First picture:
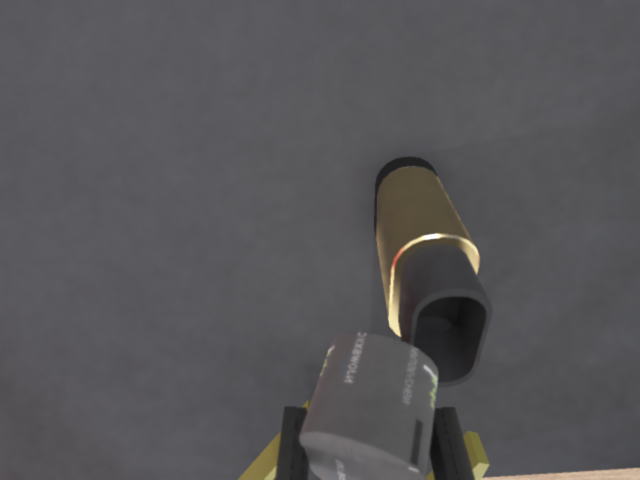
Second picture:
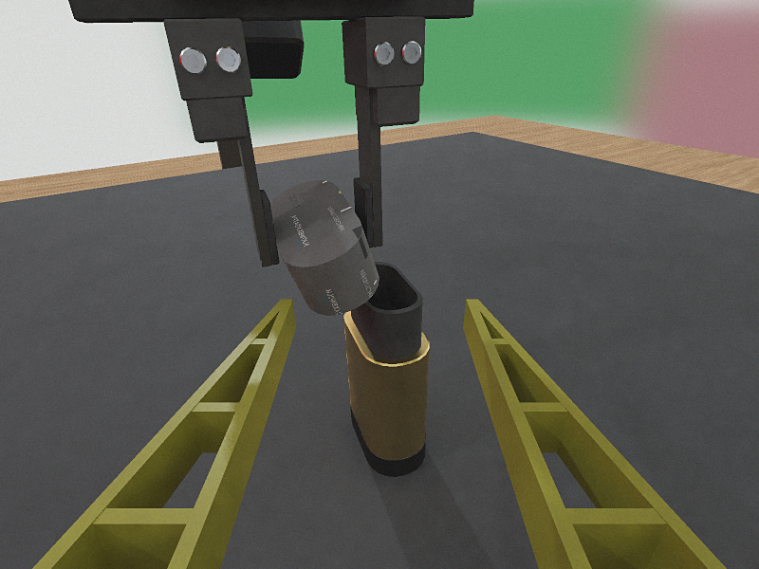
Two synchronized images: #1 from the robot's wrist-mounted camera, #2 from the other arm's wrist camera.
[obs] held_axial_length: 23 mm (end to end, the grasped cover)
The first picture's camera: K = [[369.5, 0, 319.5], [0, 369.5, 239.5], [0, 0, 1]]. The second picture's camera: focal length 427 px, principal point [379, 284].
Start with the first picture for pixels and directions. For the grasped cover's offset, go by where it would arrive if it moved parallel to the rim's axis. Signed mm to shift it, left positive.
-19.8 mm
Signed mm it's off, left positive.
19.8 mm
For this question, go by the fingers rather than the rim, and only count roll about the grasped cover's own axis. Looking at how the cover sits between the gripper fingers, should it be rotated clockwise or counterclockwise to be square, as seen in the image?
Clockwise
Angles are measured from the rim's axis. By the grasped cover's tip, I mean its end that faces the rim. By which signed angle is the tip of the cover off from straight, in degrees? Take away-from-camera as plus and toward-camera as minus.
-7.5°
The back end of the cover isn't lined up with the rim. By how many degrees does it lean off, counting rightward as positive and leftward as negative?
-18.8°
